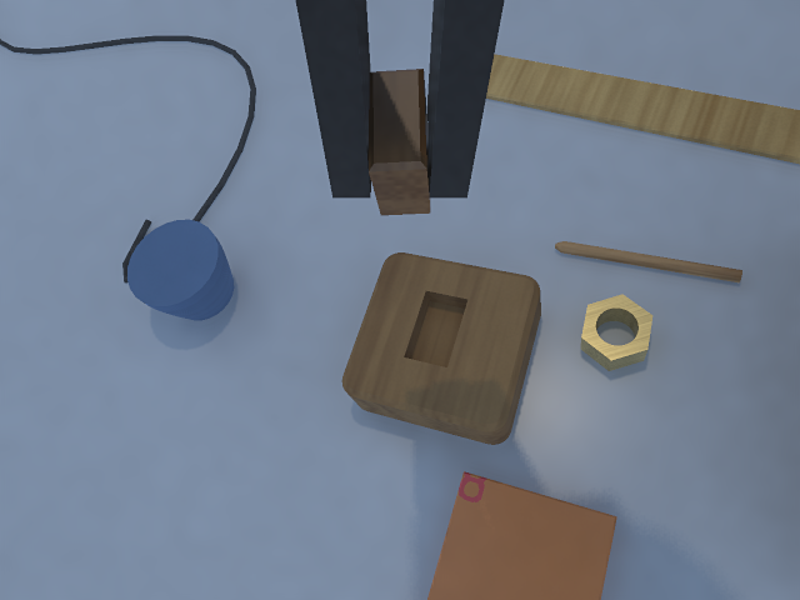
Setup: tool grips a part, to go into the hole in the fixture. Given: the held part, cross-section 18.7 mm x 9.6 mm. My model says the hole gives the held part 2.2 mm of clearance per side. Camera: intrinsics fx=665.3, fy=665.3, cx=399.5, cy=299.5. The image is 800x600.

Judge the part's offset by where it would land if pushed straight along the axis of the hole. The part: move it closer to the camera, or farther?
Farther

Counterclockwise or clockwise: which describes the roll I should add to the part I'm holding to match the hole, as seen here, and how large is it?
Clockwise, 17.6°.

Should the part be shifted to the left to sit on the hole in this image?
Yes

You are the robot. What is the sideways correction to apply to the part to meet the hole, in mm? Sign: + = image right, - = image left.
-6.2 mm

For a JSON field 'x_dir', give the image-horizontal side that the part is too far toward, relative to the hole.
right

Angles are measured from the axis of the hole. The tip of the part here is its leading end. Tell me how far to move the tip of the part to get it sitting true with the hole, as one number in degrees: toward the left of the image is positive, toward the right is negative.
-3.9°

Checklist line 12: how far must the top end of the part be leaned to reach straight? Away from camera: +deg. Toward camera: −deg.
12.2°

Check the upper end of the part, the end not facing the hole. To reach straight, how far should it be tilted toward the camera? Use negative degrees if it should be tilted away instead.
-12.2°

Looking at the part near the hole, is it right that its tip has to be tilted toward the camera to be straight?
Yes
